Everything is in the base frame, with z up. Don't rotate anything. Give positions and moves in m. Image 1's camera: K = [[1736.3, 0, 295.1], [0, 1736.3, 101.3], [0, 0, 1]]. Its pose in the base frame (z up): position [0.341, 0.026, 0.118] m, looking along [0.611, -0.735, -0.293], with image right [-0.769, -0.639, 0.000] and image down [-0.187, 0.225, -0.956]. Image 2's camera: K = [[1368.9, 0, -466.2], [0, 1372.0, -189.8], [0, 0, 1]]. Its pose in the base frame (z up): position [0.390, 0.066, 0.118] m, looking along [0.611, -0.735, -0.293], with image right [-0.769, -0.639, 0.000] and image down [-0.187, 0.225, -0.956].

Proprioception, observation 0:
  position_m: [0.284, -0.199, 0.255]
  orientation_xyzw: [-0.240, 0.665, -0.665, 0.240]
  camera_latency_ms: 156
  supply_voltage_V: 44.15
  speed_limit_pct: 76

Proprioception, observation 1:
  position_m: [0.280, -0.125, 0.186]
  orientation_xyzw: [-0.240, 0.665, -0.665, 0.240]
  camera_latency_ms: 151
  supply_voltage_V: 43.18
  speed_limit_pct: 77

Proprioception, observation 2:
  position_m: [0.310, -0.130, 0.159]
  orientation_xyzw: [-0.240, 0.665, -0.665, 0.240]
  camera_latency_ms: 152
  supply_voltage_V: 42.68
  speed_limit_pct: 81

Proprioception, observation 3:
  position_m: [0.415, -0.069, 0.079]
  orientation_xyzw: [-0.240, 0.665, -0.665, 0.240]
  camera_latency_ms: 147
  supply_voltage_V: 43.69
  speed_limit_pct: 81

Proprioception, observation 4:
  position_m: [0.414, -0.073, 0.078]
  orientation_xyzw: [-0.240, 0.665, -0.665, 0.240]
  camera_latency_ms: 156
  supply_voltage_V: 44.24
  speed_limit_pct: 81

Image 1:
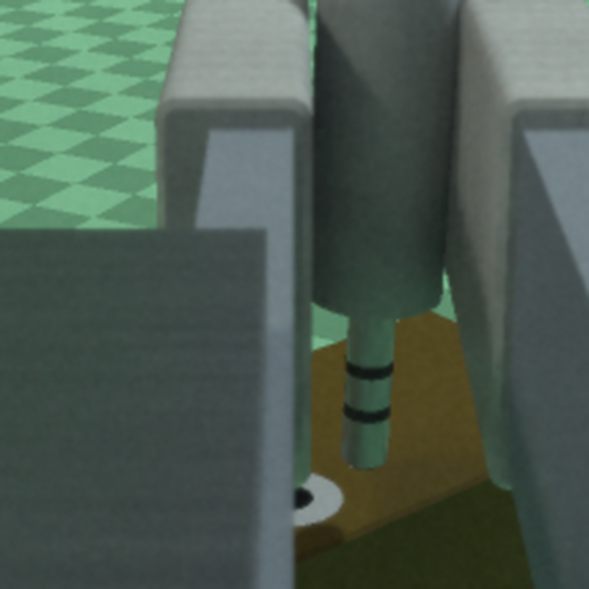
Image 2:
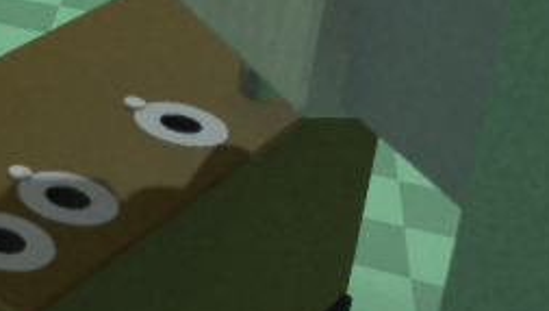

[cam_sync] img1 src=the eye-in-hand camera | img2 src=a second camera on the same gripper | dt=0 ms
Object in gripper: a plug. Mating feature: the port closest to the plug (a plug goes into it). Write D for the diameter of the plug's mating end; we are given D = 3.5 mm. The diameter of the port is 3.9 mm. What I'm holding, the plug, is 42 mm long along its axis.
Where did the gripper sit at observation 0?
[0.284, -0.199, 0.255]

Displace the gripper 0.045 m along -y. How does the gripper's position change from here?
[0.000, -0.045, 0.000]

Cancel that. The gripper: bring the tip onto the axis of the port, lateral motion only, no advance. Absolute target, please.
[0.420, -0.071, 0.078]
